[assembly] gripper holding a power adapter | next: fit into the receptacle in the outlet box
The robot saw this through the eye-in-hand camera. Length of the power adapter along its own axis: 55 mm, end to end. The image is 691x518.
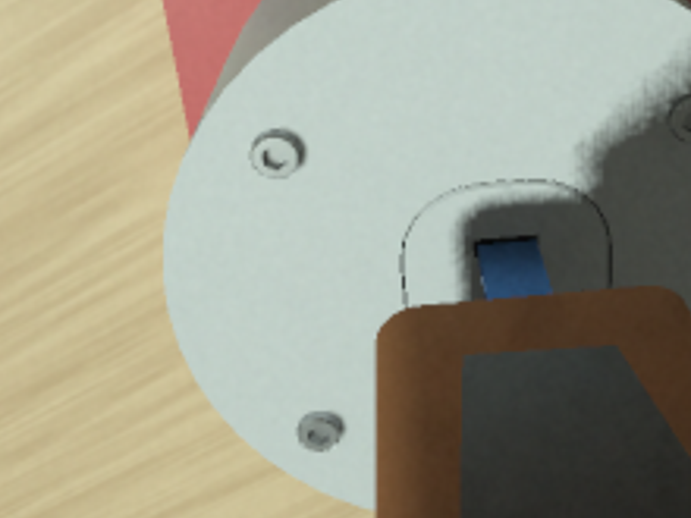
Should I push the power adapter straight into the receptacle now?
Yes. It's lined up and straight, so guide it straight in.
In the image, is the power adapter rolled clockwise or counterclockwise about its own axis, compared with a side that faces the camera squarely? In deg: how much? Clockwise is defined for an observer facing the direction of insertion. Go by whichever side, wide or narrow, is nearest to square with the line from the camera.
9 deg clockwise
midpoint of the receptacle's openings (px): (508, 296)
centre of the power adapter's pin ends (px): (508, 297)
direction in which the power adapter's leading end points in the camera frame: [-0.04, -0.43, 0.90]
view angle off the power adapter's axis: 34 deg
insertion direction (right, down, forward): [-0.04, -0.43, 0.90]
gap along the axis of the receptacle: 0 mm
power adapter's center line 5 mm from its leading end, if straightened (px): (514, 324)
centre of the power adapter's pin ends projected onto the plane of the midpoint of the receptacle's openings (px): (508, 296)
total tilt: 0 deg
